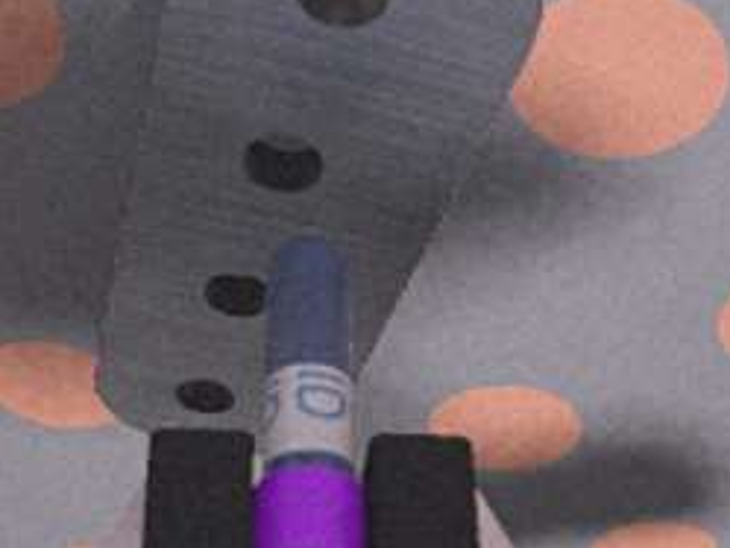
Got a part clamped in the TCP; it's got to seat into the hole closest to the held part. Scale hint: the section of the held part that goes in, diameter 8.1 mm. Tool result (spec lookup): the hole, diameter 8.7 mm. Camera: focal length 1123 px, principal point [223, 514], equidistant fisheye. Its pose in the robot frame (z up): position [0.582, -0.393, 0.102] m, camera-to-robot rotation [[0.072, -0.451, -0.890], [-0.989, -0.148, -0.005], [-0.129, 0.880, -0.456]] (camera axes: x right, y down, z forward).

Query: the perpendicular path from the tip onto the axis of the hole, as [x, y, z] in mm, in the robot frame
[0.4, 3.5, 0.0]

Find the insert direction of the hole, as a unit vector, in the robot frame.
[0.00, 0.00, -1.00]

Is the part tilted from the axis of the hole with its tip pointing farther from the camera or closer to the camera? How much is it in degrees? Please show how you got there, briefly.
If it were straight, the part would be seen about 49° from end-on
It's seen about 50° from end-on
Its rear end leans 50 - 49 = 1° farther from the camera, so its tip points closer to the camera
So: closer, 1 deg

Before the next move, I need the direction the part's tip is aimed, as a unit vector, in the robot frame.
[0.01, 0.10, -1.00]

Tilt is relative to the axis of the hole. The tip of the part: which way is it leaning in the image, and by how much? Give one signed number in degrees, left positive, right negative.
6°

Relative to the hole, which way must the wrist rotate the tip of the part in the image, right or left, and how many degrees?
Right, 6 degrees

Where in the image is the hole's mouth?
[282, 164]

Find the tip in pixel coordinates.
[307, 243]

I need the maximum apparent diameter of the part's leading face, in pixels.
37 px

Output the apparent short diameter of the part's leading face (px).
23 px

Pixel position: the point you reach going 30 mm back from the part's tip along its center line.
[308, 510]

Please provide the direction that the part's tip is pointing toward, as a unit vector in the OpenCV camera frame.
[0.03, -0.89, 0.45]

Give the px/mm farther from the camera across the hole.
6.6

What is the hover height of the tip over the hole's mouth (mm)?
10.4 mm

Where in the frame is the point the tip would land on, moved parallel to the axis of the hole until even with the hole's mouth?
[315, 171]

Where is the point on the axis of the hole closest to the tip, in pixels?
[272, 236]
